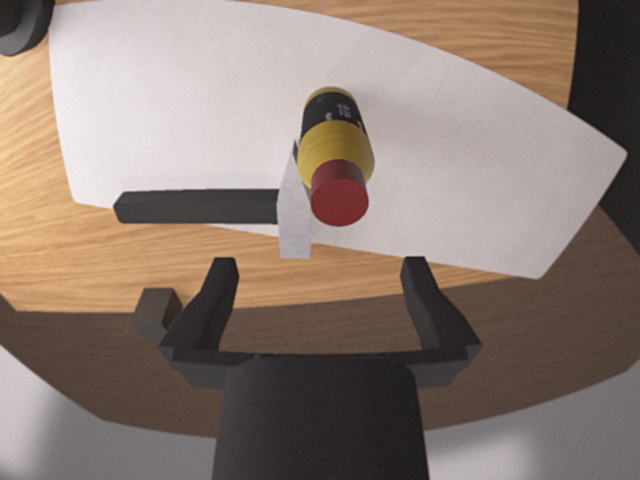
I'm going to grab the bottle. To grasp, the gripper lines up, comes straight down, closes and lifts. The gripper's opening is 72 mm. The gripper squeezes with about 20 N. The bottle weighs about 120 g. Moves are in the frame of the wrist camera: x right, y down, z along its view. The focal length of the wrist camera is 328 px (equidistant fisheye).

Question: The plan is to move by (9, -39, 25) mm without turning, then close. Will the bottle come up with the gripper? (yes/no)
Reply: yes
